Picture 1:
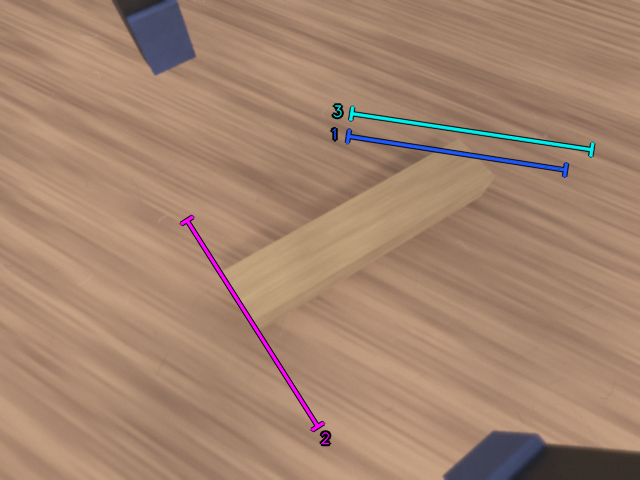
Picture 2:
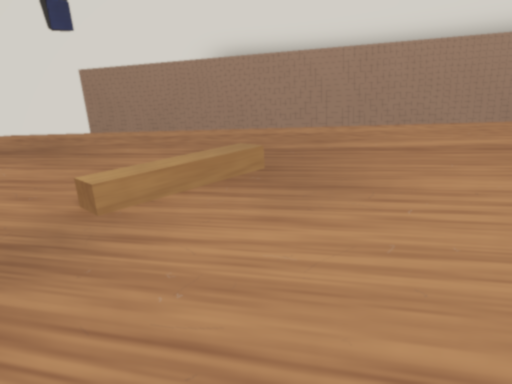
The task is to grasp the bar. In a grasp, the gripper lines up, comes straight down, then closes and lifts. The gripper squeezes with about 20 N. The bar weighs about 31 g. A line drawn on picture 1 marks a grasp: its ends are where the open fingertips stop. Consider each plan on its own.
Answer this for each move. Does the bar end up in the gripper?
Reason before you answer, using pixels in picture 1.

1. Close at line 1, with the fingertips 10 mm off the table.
Open fingertips: (348, 136) and (565, 169)
Way in: clear.
The fingers overlap it by 7 mm from their tips.
They meet a corner or a slope.
That's too steep for friction to hold.
Answer: No

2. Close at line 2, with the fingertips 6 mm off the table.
Open fingertips: (187, 220) and (317, 426)
Way in: clear.
The fingers overlap it by 10 mm from their tips.
Width at the pads: 24 mm
Once gripped, the pads press on it head-on.
Weight: about 31 g
Center of mass: (364, 229), 61 mm horizontally from the middle of where it's gripped
The pads can hold that.
Answer: Yes
